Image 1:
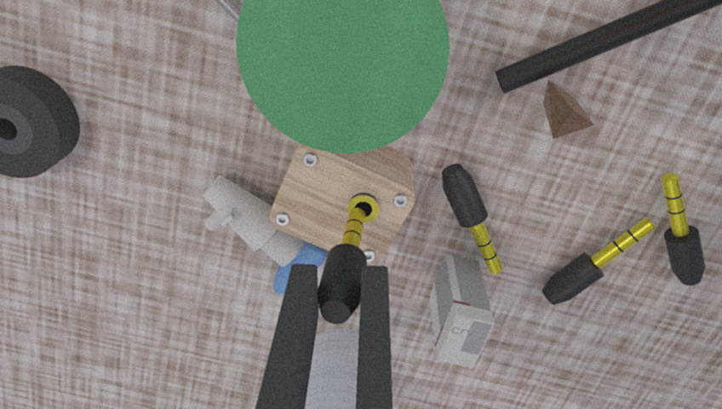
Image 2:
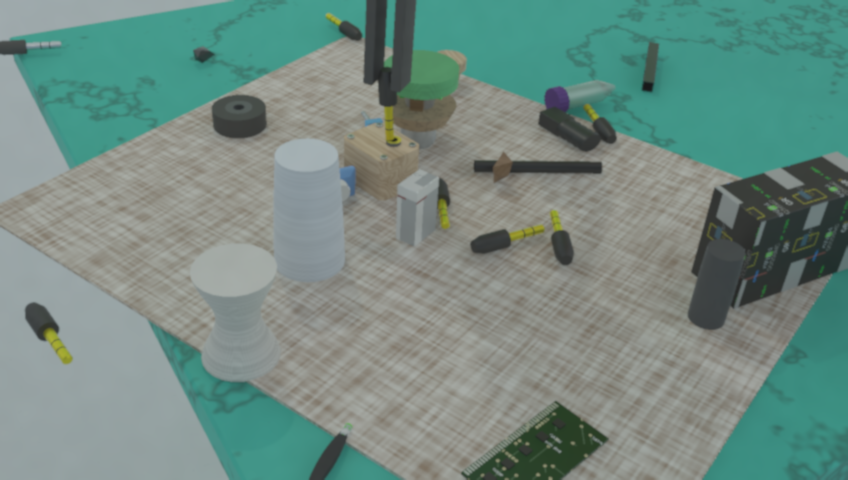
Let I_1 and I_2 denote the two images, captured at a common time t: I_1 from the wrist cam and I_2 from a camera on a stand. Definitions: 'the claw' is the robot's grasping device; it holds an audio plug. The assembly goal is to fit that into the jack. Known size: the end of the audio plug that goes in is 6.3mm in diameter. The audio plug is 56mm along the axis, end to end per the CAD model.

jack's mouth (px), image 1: [363, 209]
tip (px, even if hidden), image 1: [357, 214]
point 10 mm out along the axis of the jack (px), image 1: [362, 222]
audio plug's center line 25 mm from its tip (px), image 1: [348, 251]
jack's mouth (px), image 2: [393, 139]
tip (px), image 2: [389, 139]
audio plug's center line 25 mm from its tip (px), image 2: [388, 108]
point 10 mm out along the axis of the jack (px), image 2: [393, 127]
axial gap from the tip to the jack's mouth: 0.07 cm
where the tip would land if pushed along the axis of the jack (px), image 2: [389, 139]
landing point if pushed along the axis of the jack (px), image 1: [357, 213]
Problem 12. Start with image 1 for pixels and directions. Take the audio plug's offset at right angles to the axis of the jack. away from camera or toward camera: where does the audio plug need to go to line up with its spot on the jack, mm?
toward camera, 1.8 mm
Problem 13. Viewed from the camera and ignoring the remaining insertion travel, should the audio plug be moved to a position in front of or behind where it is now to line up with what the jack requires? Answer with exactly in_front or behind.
in_front
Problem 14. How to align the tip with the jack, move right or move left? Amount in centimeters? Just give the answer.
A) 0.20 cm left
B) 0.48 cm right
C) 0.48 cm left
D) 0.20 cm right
D
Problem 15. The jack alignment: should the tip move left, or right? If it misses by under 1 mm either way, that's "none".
right
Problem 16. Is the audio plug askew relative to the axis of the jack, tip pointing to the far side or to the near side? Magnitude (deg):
2° to the near side
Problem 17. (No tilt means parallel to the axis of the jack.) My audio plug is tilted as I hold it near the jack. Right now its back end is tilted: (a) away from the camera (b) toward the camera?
a
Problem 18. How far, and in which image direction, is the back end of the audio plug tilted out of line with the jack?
3° to the left
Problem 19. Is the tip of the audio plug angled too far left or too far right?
Too far right
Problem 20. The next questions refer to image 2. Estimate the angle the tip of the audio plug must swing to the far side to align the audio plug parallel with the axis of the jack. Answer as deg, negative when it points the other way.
0
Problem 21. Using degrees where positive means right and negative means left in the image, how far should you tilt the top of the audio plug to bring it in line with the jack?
4°
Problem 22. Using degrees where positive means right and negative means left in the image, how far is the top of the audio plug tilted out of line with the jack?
-4°
